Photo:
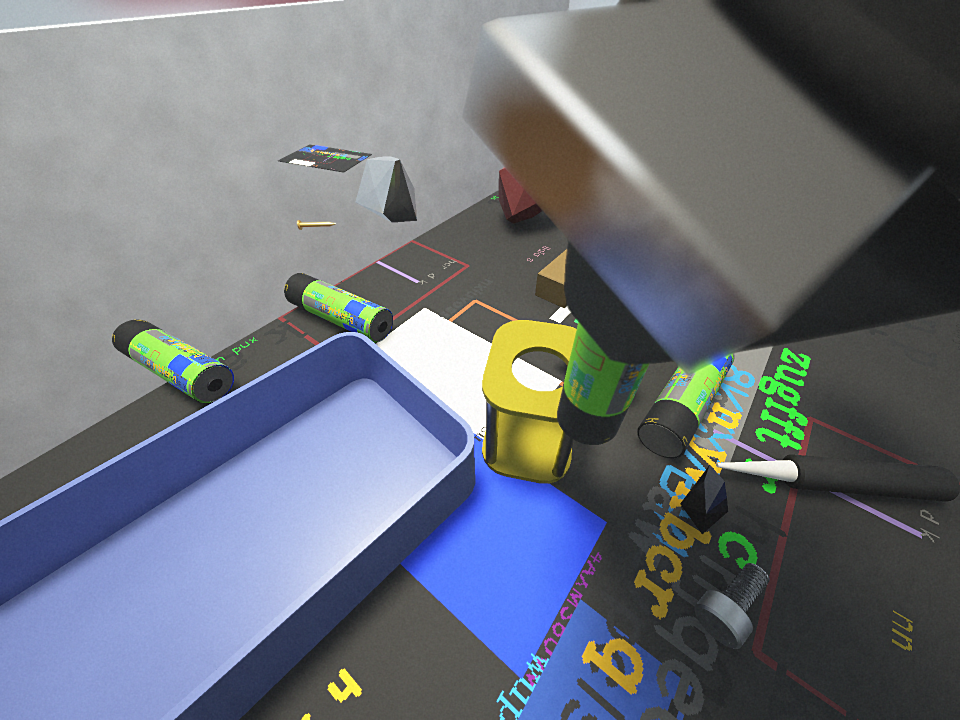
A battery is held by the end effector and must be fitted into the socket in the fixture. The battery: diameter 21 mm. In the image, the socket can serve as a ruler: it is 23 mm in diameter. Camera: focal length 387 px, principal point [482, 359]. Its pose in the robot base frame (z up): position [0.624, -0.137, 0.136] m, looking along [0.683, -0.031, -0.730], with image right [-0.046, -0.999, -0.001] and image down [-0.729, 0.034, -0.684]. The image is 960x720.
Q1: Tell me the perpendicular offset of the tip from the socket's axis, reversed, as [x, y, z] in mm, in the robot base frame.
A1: [24.2, 12.1, 0.0]
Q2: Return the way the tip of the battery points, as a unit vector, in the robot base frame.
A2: [0.00, 0.00, -1.00]
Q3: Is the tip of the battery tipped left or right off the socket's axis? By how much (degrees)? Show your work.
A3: Tip at [587, 418]
20 mm back along its center line: [600, 381]
If it were straight, that would be at [600, 381]
The difference has a component of 0.0 px right
At about 3.42 px/mm, that's 0.0 / 3.42 = 0.0 mm
Its top leans asin(0.0 / 20) = 0° that way
So: 0°
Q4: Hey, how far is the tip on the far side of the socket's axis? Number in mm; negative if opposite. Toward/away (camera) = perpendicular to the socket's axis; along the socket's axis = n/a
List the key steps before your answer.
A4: Tip at [587, 418], socket at [541, 367]
Gap along the axis ≈ 0.2 mm
Pushed straight in, it lands at [587, 418]
Its miss has a component of 38.5 px to the near side
Scale that way ≈ 2.11 px/mm
Offset = 38.5 / 2.11 = 18.2 mm
So: -18.2
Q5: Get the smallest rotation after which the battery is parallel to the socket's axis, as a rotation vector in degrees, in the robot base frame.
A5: [0, 0, 0]
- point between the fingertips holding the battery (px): [630, 306]
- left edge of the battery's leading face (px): [557, 410]
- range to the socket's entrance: 15.1 cm
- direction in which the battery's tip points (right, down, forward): [0.00, 0.68, 0.73]
